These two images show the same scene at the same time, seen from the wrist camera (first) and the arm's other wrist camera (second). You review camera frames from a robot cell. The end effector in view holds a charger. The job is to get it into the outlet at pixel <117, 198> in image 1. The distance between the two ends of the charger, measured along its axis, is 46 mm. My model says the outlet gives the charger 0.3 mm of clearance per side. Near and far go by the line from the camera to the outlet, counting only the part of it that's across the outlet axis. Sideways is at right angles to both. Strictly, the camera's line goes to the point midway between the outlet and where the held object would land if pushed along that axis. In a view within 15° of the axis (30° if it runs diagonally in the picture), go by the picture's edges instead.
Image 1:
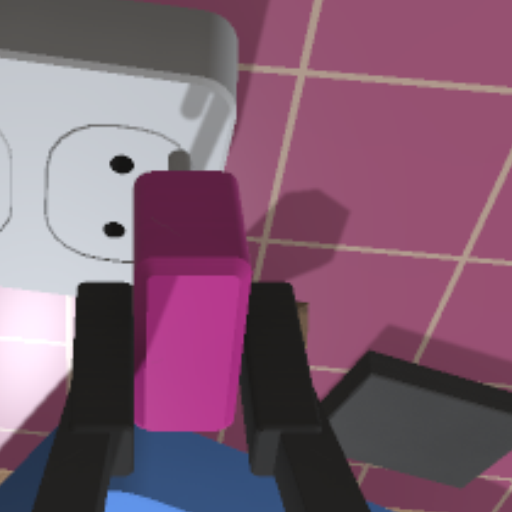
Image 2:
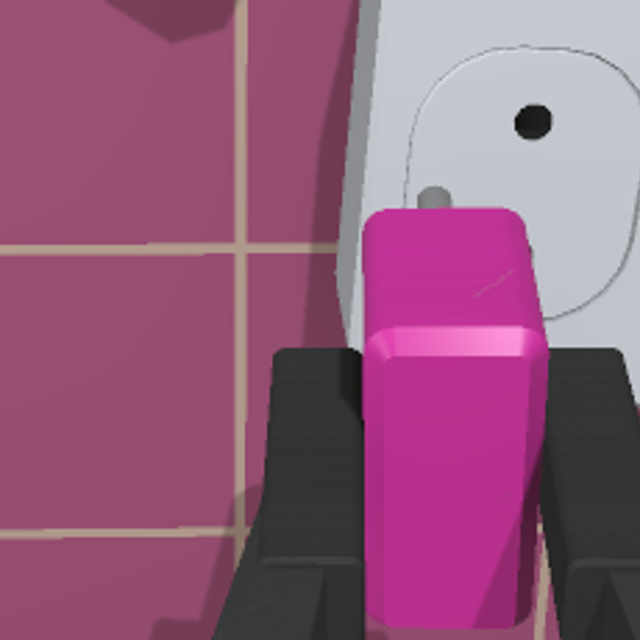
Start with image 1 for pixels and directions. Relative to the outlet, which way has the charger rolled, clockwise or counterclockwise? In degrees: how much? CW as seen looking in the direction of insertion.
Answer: Counterclockwise, 6°

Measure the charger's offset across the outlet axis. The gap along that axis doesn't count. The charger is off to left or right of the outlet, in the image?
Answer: Right
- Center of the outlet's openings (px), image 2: [523, 190]
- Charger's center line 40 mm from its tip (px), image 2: [449, 462]
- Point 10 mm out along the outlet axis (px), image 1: [113, 231]
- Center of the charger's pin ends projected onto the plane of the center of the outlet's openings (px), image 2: [426, 243]
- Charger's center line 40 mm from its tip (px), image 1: [186, 334]
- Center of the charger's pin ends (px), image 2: [432, 262]
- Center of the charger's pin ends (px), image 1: [177, 197]
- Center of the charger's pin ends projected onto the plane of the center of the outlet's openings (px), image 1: [178, 177]

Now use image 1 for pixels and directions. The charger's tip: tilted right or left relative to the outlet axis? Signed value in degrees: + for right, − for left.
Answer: -5

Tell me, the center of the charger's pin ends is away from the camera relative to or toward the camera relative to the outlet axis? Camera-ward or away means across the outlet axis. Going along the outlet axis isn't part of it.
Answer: Toward

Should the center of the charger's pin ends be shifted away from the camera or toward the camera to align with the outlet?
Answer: Away

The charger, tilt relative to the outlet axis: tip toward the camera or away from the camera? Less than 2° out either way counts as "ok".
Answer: Away

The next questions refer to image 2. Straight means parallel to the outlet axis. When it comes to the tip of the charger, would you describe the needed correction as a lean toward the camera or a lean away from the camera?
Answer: Away

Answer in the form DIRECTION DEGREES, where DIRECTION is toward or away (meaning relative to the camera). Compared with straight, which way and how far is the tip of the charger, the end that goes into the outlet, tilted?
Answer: toward 5
